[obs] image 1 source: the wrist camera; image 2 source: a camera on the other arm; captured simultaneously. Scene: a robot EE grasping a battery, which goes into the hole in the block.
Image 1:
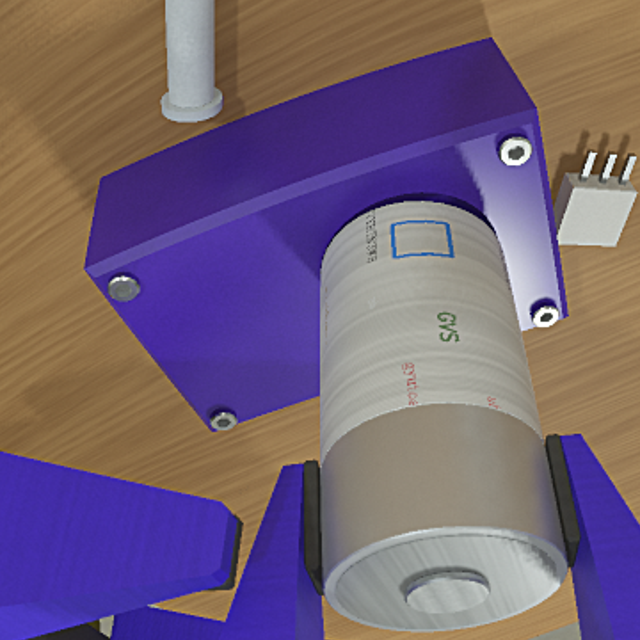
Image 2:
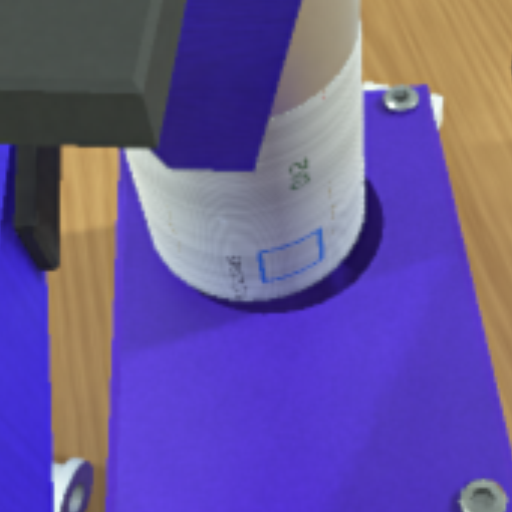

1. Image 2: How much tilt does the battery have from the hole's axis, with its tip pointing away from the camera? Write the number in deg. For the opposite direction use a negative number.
6.9
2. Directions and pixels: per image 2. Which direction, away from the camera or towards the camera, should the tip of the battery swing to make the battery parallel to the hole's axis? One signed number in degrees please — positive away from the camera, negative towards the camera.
-6.9
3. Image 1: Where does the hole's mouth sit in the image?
(411, 266)
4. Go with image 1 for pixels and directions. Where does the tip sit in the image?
(413, 272)
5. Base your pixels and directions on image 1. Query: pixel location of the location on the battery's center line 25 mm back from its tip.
(424, 379)
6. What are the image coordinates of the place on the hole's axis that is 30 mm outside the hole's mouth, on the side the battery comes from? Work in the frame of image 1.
(445, 387)
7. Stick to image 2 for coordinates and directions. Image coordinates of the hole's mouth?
(275, 222)
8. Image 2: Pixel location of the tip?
(256, 204)
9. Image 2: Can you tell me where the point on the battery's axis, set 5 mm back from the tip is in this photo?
(253, 186)
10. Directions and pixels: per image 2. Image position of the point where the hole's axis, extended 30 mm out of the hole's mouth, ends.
(259, 85)
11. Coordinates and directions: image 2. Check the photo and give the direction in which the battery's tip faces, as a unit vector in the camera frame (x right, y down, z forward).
[0.03, 0.61, 0.79]
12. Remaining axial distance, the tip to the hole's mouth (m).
0.005 m
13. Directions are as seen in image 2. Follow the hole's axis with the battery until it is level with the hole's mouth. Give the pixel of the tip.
(259, 223)
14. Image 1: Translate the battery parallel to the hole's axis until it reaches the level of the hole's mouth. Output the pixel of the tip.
(408, 256)
